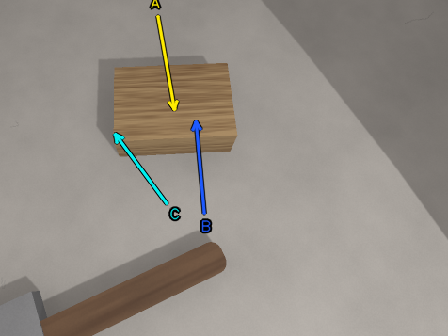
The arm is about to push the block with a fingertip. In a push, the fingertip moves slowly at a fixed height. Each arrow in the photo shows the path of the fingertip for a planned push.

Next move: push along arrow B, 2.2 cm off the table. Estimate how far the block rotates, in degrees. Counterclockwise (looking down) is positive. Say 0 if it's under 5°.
12

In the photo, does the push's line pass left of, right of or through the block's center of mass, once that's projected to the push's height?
Right of it

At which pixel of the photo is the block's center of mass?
(173, 110)

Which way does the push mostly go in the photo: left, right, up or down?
up

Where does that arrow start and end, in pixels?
From (204, 213) to (196, 121)
